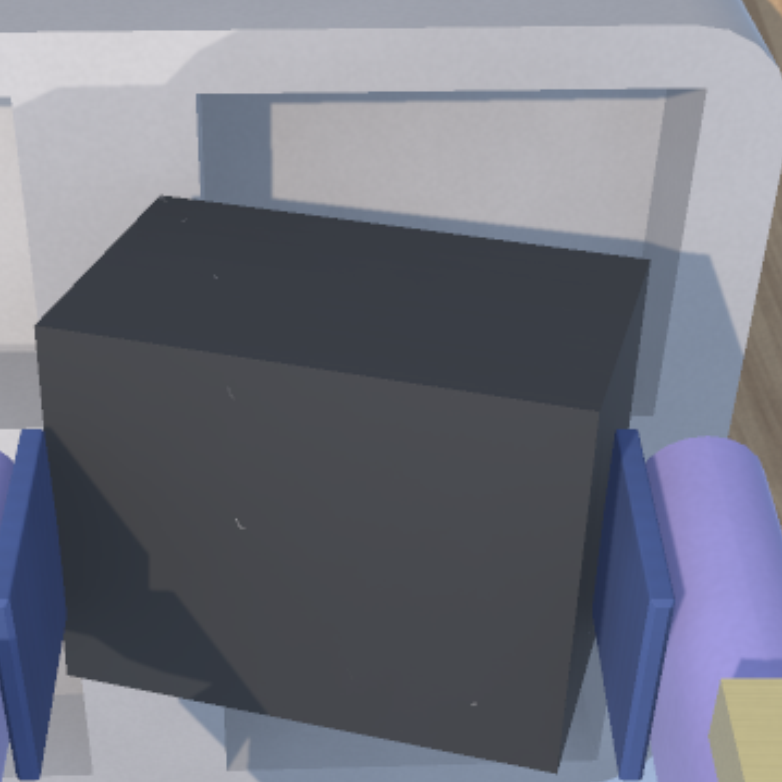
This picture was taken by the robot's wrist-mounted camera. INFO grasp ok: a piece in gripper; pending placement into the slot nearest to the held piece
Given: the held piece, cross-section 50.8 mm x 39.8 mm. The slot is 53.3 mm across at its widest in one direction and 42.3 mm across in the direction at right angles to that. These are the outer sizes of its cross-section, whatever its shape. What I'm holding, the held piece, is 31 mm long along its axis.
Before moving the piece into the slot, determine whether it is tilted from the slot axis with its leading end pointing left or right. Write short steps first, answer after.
Leading end at (390, 399)
30 mm back along its center line: (308, 550)
If it were straight, that would be at (413, 587)
The difference has a component of 97.7 px left
At about 10.69 px/mm, that's 97.7 / 10.69 = 9.1 mm
Its rear end leans asin(9.1 / 30) = 18° that way, so its leading end points right
=> right
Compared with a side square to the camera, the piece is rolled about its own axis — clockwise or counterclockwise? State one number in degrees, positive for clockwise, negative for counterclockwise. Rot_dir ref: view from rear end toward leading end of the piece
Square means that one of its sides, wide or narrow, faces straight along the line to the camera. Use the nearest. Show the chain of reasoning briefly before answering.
Across its leading end, its midline runs from (168, 365) to (627, 436)
Square to the camera, that would run from (182, 285) to (598, 513)
So it's rolled about 23° counterclockwise
=> -23
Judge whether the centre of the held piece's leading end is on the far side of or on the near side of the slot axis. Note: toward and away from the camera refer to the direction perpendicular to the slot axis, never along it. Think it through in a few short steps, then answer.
Leading end at (390, 399), slot at (442, 267)
Gap along the axis ≈ 16.5 mm
Pushed straight in, it lands at (380, 315)
Its miss has a component of 37.0 px to the far side
Scale that way ≈ 7.54 px/mm
Offset = 37.0 / 7.54 = 4.9 mm
=> far side
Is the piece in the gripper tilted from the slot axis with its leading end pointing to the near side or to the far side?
far side
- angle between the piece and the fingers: 18°
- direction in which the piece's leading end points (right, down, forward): [0.28, -0.54, 0.79]
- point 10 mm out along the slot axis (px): (451, 316)
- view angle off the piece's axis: 32°
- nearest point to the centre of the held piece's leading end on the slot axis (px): (457, 350)
